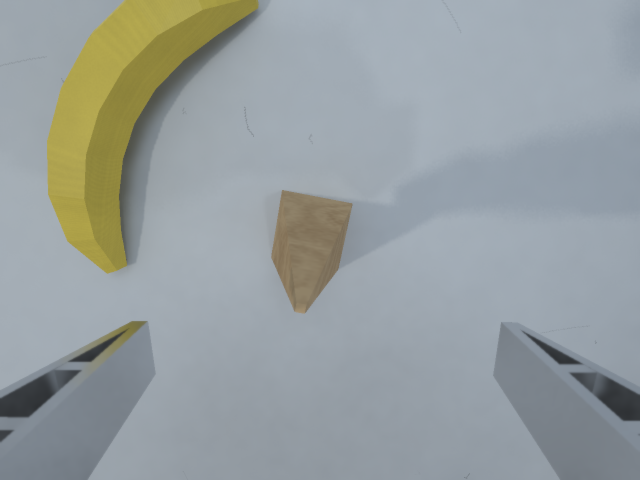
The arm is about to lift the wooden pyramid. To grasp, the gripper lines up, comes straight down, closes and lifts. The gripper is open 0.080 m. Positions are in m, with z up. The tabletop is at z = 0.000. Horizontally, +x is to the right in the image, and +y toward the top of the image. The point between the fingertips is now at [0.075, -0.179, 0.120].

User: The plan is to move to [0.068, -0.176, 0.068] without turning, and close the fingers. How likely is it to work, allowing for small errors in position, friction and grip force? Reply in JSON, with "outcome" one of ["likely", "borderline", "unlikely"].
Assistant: {"outcome": "likely"}

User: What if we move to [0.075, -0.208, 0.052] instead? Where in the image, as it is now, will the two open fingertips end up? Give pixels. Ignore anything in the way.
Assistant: [231, 319] and [416, 319]

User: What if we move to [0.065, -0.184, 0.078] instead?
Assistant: [180, 292] and [411, 293]

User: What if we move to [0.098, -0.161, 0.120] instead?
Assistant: [249, 273] and [618, 274]

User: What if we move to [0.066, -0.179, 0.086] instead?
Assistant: [174, 288] and [422, 289]

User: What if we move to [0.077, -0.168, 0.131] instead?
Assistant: [130, 329] and [541, 330]

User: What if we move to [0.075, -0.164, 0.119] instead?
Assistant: [145, 286] and [504, 287]

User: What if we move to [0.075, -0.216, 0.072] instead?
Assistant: [220, 360] and [427, 361]
